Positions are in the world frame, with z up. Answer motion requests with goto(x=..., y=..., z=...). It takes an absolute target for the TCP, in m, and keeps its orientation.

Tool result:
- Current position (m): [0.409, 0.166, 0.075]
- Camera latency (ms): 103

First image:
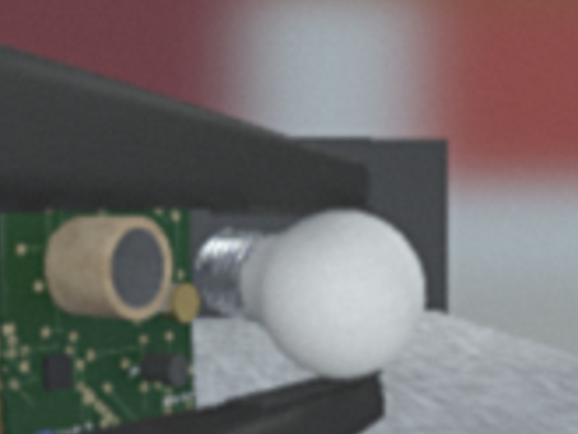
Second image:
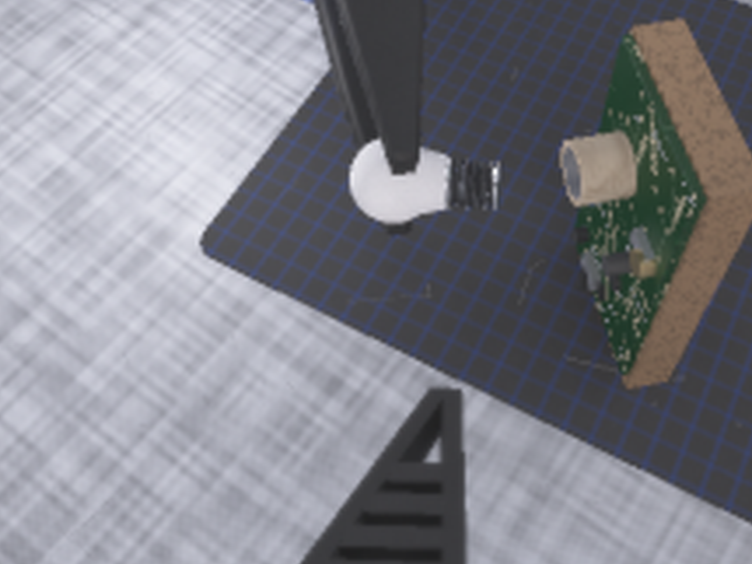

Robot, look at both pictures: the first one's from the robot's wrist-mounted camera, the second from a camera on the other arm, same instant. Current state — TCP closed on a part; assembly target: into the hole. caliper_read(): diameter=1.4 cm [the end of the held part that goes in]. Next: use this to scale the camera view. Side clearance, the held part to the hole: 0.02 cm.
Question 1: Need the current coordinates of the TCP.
[0.409, 0.166, 0.075]

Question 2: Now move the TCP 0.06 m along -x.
goto(x=0.349, y=0.166, z=0.075)
